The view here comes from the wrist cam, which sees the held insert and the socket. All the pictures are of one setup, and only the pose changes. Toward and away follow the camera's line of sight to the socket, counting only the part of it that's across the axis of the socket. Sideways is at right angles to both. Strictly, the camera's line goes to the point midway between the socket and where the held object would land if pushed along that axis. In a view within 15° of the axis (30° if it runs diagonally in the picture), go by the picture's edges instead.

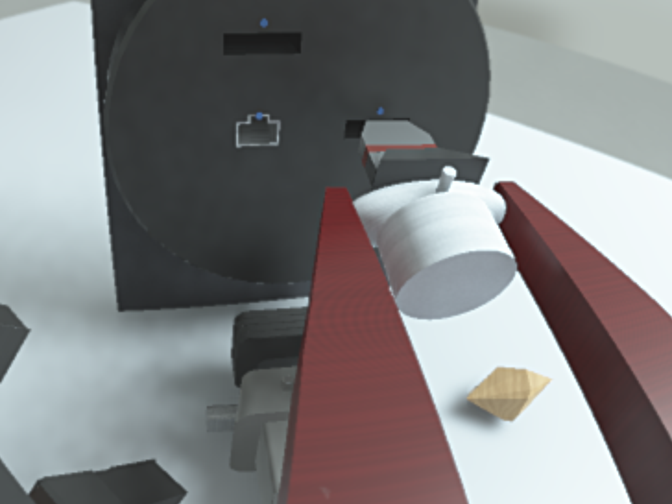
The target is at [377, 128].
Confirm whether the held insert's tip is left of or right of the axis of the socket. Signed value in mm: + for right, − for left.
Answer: 2.6
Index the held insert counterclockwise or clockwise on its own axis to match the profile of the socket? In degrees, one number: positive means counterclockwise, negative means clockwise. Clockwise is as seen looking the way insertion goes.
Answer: 0
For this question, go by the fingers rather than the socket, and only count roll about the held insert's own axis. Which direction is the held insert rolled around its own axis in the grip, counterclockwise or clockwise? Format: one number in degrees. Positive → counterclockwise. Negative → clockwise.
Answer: 0
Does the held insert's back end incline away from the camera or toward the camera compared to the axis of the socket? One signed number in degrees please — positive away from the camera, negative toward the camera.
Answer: 4
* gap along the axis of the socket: 5.3 mm

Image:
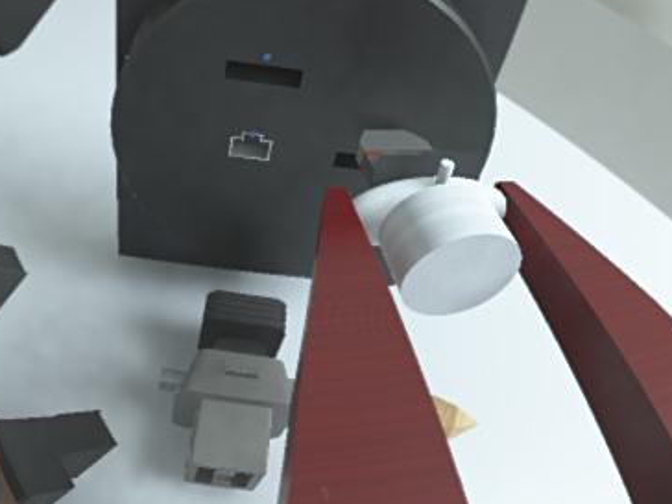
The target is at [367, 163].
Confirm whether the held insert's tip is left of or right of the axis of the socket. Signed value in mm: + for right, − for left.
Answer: 7.2
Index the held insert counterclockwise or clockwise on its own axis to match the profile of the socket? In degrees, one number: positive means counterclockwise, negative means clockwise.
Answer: -4
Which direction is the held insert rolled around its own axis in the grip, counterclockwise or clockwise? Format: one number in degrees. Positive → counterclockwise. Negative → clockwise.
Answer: 0
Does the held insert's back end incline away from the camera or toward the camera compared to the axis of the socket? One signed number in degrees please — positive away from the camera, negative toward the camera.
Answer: -4
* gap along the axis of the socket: 2.5 mm

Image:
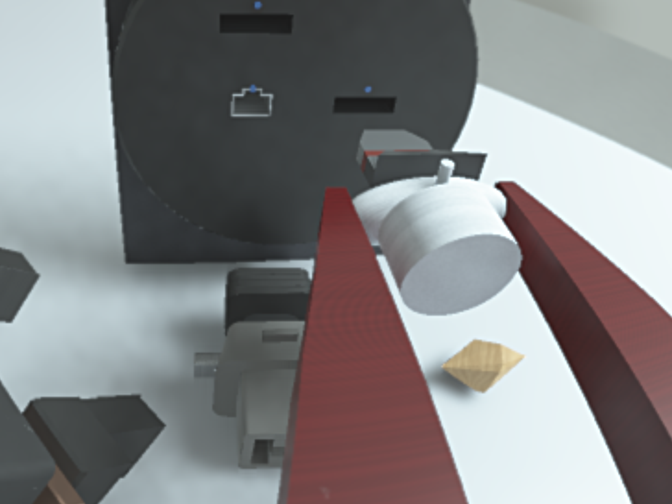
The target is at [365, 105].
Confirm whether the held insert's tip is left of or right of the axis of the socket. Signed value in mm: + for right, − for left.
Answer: 0.0
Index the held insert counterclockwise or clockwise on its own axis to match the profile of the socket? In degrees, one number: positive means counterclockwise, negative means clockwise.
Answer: 0
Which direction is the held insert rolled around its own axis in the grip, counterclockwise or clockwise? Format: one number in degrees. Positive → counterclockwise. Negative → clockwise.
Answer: 0
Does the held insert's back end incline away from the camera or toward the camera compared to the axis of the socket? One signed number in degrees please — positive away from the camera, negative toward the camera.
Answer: 0
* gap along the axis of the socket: 19.4 mm

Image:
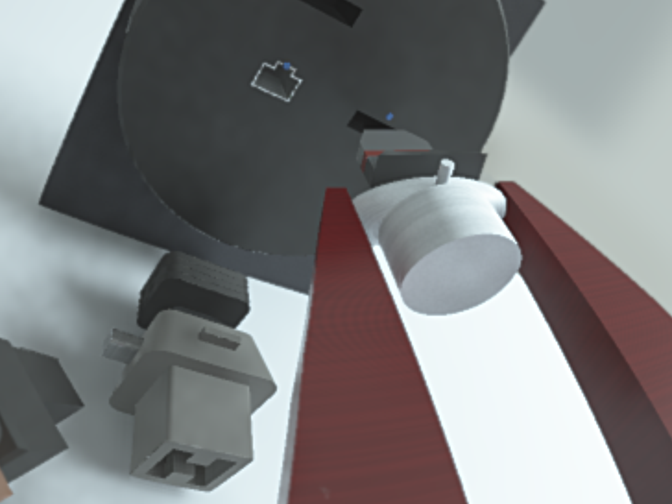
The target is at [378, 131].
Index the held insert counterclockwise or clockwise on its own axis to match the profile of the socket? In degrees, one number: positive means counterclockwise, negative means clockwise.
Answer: -26
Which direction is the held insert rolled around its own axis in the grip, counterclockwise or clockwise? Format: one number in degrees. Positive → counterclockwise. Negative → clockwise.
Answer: 0
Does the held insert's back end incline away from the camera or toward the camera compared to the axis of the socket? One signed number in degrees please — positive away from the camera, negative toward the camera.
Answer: 0
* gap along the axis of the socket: 6.2 mm

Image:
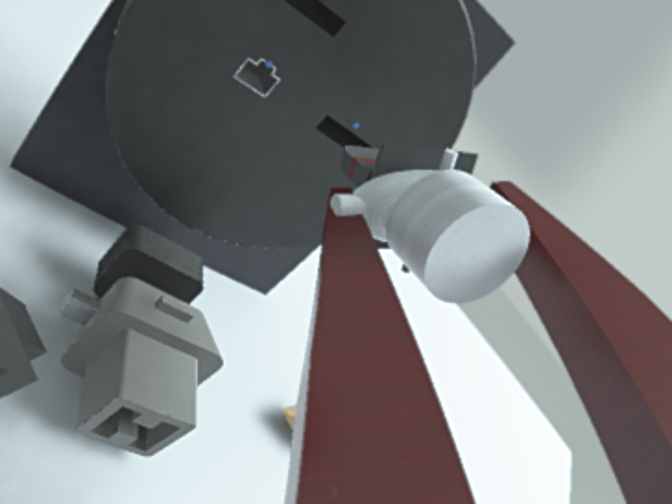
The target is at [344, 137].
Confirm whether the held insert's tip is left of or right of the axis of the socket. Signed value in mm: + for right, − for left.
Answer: 2.9
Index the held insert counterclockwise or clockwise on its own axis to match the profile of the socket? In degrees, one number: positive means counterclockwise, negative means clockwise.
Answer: -24
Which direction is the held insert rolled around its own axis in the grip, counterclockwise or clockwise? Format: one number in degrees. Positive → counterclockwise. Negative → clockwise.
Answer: -10
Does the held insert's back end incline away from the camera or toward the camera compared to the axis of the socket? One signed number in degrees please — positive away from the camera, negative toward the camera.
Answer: -4
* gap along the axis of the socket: 18.6 mm

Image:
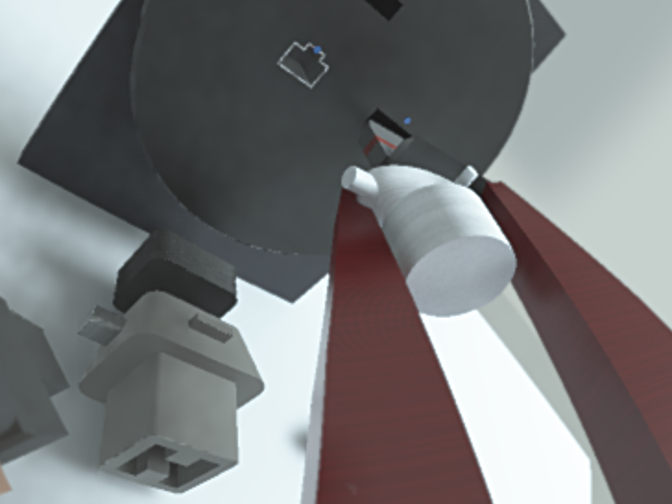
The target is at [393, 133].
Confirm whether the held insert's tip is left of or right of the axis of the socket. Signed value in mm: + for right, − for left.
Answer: -3.1
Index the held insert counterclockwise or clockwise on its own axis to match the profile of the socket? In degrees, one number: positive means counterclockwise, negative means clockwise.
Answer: -7
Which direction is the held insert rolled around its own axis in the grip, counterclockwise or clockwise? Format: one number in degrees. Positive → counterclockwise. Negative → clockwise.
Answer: -29
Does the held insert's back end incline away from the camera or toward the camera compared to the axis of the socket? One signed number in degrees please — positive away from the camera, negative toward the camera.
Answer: 1
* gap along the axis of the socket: 0.3 mm

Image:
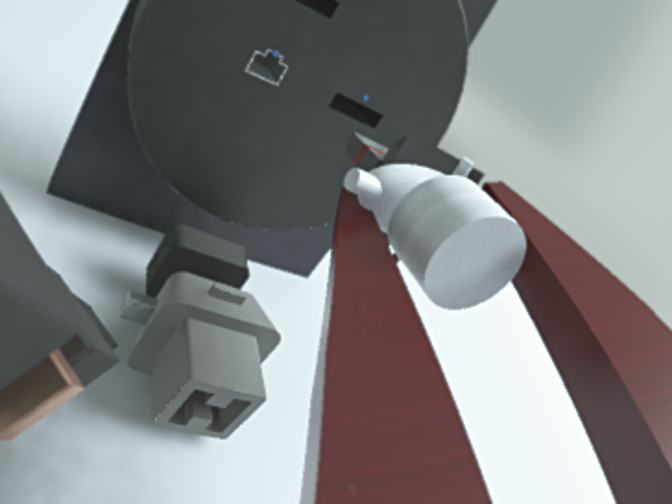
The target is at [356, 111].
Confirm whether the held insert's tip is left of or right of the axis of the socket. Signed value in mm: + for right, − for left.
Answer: -4.1
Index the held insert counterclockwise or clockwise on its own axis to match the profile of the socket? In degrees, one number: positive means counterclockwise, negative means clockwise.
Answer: 1
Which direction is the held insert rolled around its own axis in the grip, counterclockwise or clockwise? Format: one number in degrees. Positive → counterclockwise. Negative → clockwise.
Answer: -27
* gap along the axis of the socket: 31.6 mm

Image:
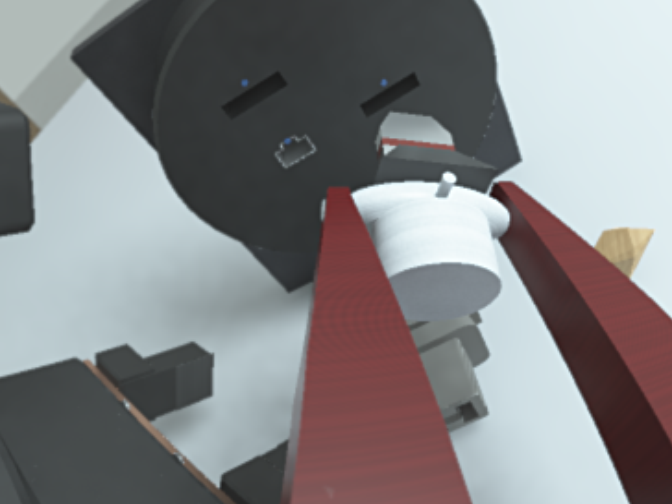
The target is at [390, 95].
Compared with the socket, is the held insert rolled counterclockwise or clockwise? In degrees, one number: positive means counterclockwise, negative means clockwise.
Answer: -36
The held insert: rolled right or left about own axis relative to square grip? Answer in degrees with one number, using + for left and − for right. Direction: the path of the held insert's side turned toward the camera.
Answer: 1
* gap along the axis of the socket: 23.2 mm
